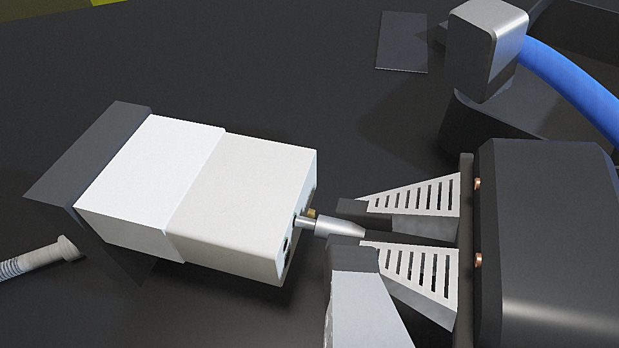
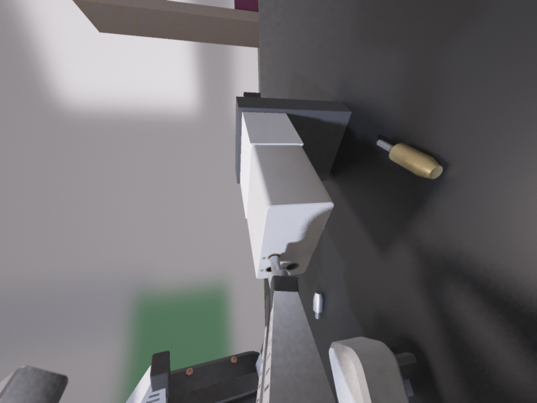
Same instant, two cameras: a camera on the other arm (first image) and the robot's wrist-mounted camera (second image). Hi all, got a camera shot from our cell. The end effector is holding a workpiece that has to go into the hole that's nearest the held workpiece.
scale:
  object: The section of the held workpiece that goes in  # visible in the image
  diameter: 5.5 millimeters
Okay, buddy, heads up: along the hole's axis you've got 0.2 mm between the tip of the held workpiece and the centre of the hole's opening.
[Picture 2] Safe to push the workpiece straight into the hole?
Yes. It's lined up and straight, so slide it straight in.
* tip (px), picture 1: (294, 220)
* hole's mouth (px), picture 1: (294, 220)
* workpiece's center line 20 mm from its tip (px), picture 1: (336, 230)
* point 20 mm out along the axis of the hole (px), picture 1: (335, 230)
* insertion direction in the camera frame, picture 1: [-0.96, -0.20, 0.19]
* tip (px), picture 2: (273, 257)
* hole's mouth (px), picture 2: (273, 256)
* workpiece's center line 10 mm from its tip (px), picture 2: (277, 273)
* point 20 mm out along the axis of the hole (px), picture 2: (281, 291)
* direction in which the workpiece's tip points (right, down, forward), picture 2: [-0.18, -0.69, 0.70]
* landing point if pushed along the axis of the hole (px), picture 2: (273, 256)
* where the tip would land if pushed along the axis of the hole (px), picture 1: (294, 220)
